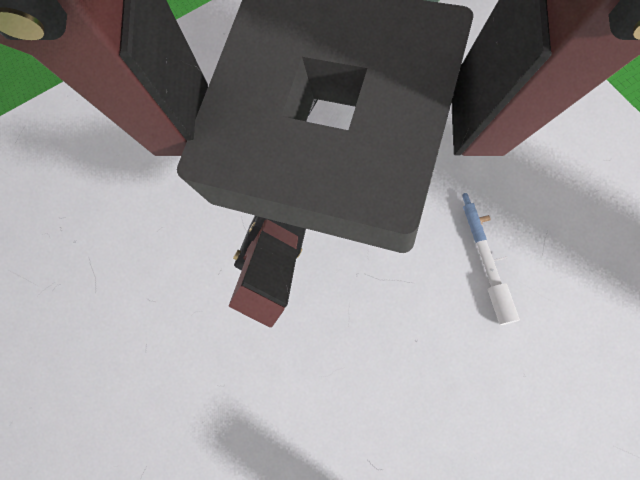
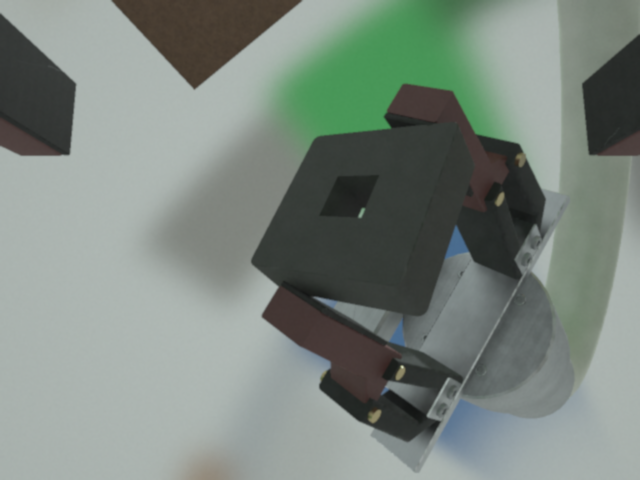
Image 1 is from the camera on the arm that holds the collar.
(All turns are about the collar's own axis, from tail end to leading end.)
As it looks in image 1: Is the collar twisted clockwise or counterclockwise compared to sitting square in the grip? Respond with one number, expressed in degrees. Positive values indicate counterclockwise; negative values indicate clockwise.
-17.0

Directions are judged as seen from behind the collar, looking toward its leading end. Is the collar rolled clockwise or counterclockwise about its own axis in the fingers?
clockwise

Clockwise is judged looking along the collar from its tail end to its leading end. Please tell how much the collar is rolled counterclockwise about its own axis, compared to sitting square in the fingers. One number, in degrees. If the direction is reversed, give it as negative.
-17.0
